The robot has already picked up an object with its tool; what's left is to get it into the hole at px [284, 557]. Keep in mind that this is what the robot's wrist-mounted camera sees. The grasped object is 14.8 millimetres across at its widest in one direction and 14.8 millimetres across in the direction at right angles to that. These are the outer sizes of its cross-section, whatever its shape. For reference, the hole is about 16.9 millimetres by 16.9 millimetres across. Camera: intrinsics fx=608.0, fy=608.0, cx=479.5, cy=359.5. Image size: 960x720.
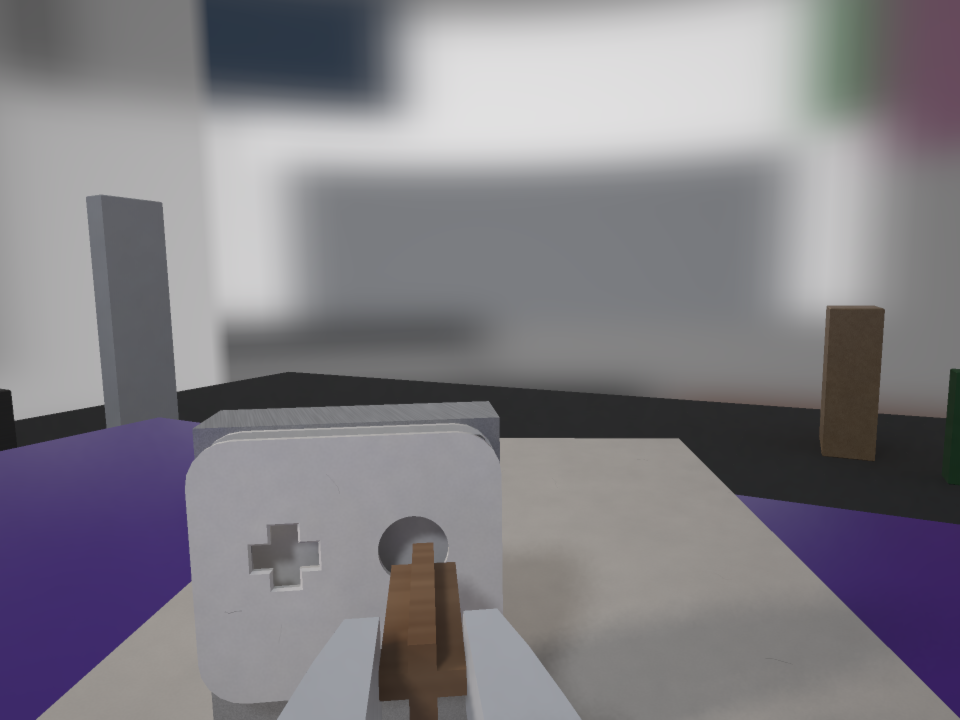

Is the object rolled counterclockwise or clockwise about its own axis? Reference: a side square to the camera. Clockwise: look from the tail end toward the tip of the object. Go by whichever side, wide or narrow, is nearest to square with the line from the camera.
counterclockwise
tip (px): [423, 573]

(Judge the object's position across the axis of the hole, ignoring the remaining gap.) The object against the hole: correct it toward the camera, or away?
away

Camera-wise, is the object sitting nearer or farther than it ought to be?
nearer
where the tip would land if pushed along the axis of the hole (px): [422, 540]

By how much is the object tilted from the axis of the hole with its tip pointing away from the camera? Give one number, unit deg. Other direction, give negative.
-1
